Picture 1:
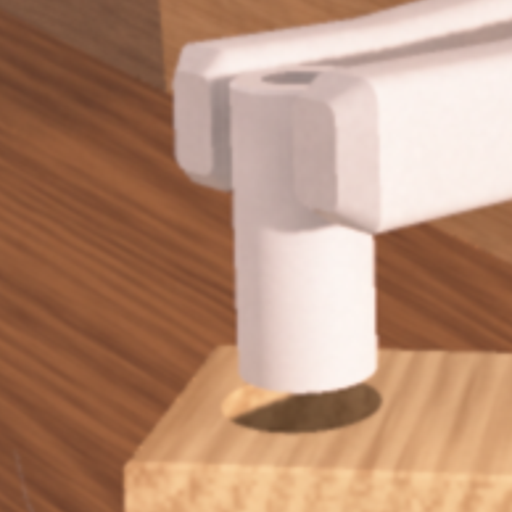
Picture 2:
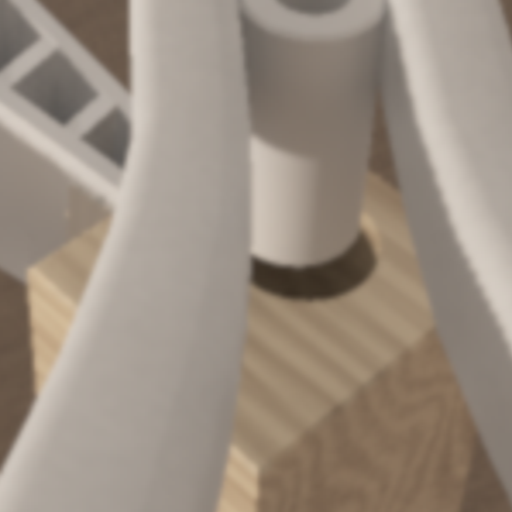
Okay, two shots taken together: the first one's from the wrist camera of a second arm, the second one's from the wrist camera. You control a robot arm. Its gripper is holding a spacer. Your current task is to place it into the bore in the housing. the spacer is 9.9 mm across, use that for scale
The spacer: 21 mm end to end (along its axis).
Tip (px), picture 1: (307, 368)
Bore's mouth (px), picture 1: (302, 402)
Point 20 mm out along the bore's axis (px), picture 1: (294, 131)
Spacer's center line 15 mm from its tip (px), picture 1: (301, 163)
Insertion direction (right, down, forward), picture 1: [0.03, 1.00, 0.06]
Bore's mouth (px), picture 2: (302, 241)
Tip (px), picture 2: (293, 215)
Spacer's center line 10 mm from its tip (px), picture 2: (301, 115)
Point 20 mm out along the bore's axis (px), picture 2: (321, 37)
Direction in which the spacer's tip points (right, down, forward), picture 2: [0.00, 0.77, 0.63]
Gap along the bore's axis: 2.8 mm
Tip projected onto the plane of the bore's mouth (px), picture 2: (291, 241)
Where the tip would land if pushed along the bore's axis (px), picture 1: (308, 406)
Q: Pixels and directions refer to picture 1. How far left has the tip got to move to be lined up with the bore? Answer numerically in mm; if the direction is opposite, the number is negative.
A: 0.5
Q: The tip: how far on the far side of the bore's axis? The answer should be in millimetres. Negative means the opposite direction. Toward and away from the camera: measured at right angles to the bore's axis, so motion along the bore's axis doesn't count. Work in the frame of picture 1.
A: -0.7
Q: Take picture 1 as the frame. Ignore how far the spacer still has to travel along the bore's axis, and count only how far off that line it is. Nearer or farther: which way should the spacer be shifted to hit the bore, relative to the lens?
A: Farther
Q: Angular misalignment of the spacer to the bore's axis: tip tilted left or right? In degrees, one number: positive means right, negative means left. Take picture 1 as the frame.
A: 0
